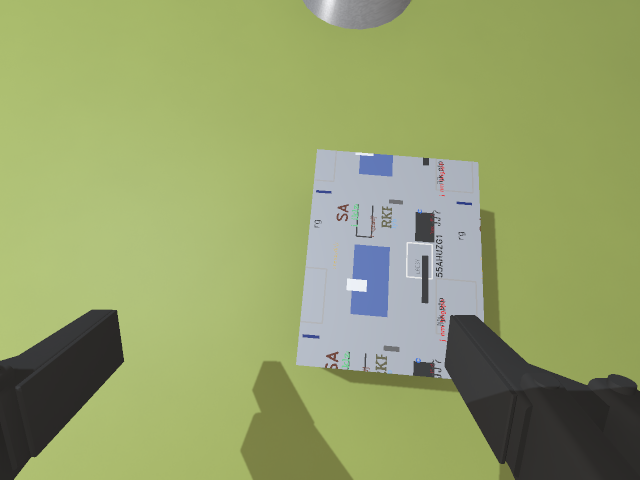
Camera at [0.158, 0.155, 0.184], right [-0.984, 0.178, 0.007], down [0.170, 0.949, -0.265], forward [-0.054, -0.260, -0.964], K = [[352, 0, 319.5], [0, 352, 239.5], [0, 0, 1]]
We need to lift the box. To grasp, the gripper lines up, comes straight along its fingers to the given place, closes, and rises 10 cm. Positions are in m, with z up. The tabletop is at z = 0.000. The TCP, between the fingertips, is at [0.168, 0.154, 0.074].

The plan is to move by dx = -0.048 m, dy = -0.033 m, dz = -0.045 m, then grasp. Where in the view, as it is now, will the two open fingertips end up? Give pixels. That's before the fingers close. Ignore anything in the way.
[279, 242] and [493, 246]

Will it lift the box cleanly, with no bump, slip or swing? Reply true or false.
true
